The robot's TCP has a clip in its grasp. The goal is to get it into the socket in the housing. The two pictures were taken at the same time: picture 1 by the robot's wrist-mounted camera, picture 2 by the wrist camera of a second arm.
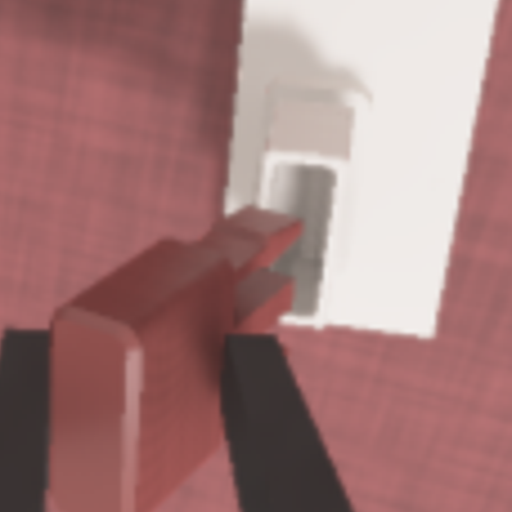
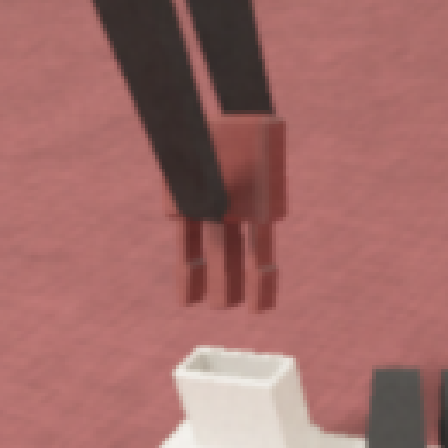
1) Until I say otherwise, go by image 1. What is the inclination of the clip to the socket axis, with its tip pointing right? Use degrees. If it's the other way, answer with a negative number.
21
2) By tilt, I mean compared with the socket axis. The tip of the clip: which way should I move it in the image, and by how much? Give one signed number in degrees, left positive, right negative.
21°
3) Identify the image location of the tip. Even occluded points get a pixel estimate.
[267, 283]
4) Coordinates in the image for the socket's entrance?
[295, 242]
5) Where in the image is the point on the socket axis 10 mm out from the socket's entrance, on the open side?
[288, 277]
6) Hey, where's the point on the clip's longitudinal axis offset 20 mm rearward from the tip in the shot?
[181, 353]
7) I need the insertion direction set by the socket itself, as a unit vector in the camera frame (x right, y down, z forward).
[0.25, -0.47, 0.85]
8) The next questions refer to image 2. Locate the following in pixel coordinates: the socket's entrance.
[233, 365]
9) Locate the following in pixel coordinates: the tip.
[226, 306]
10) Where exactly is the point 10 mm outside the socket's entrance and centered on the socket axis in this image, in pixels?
[222, 324]
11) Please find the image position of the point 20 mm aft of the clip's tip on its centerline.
[224, 207]
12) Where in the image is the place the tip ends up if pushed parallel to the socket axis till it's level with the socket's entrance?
[240, 359]
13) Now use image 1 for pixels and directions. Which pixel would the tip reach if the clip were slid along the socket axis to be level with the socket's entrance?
[277, 237]
